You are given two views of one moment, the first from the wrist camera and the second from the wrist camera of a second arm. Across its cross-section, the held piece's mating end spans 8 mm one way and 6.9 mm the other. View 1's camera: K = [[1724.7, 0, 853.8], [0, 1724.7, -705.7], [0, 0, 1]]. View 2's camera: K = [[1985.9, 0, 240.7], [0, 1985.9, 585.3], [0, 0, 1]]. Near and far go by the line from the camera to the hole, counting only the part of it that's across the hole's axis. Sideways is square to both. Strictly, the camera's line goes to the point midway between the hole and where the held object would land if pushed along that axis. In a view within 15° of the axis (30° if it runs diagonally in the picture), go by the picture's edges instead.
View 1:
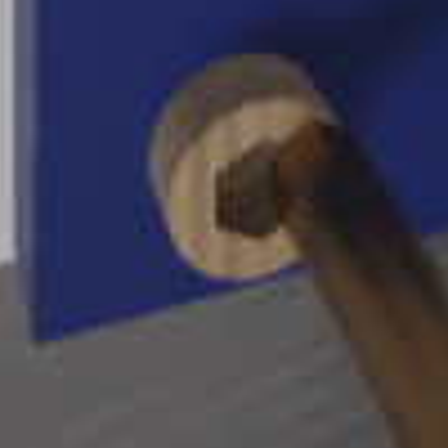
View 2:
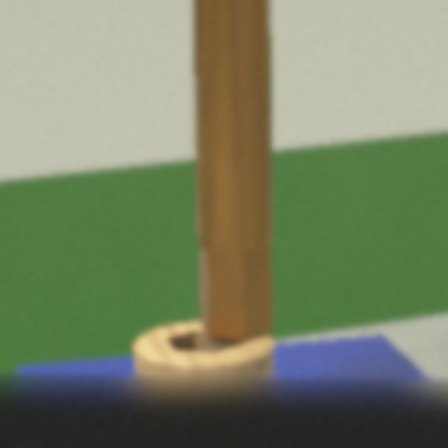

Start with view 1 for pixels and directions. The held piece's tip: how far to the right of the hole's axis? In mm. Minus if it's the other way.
4.1
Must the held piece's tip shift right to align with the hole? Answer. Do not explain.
no
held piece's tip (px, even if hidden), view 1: (309, 162)
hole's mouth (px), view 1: (262, 189)
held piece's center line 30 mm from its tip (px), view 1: (410, 339)
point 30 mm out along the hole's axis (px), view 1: (355, 374)
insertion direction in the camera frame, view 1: [-0.51, 0.01, 0.86]
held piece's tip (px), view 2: (236, 333)
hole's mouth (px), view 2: (204, 341)
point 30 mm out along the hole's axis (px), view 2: (198, 56)
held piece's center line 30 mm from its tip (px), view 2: (232, 51)
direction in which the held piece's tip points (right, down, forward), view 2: [0.01, 0.91, 0.41]
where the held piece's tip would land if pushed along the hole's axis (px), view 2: (236, 334)
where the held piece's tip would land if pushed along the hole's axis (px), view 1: (309, 162)
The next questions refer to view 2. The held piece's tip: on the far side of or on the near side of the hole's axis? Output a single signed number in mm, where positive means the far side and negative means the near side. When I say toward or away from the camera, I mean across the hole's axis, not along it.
2.2
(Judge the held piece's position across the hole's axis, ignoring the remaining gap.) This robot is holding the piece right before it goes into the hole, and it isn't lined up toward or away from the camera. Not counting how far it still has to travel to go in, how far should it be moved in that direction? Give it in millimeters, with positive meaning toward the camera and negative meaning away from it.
+2.2 mm
